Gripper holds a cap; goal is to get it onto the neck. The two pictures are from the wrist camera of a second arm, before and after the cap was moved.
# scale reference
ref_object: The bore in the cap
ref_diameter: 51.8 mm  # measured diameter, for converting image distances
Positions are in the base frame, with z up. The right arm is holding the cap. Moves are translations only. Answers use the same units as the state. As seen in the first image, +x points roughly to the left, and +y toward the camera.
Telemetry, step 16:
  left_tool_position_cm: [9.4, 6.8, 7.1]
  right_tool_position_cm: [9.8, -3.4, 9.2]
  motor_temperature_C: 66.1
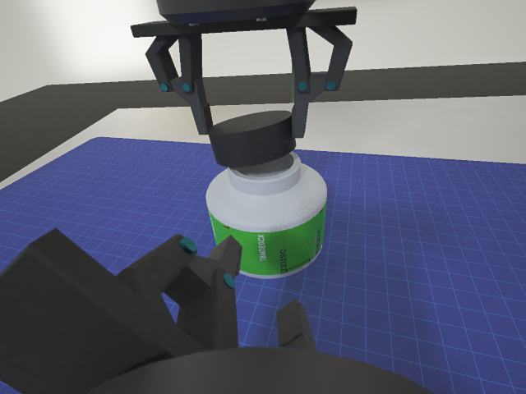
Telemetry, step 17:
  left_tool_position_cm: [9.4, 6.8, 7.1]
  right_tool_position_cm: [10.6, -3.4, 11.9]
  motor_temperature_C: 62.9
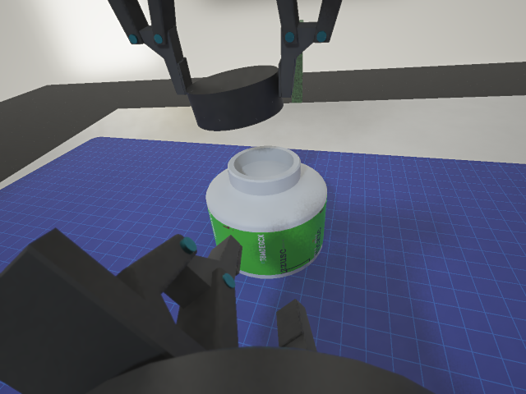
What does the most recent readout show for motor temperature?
62.9 C
